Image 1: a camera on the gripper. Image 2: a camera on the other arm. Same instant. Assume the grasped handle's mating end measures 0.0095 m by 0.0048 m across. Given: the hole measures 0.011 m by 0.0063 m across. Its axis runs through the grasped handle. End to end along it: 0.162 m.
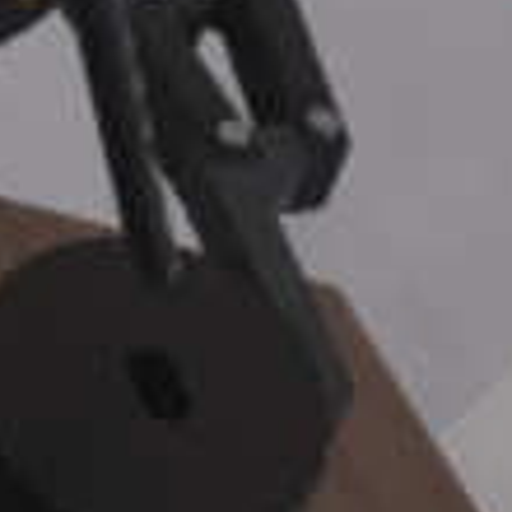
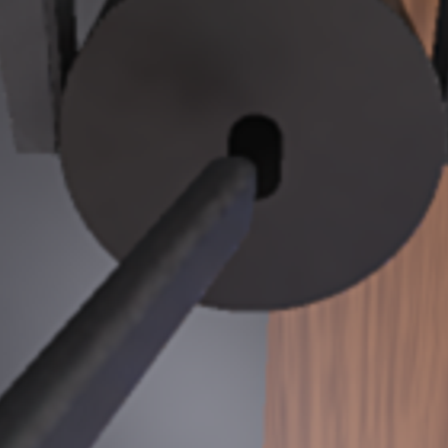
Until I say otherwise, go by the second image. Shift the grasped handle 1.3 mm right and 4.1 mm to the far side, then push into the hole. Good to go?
No. Tilt the grasped handle's back end 20° right and 4° to the near side, pivoting on its leading end. Then make that move, and slide it straight in.
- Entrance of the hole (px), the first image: [158, 383]
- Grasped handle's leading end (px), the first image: [155, 268]
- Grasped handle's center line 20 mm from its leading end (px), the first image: [131, 165]
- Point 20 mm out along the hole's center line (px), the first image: [186, 264]
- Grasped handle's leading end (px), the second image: [242, 182]
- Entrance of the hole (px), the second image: [254, 158]
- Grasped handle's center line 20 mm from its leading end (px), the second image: [155, 289]
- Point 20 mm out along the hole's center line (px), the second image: [253, 241]
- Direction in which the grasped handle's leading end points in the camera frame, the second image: [0.40, -0.43, 0.81]
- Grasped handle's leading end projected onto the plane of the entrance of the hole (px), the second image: [244, 124]
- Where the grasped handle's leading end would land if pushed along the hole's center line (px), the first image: [135, 357]
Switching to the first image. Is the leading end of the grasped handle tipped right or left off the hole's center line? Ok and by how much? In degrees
14° right
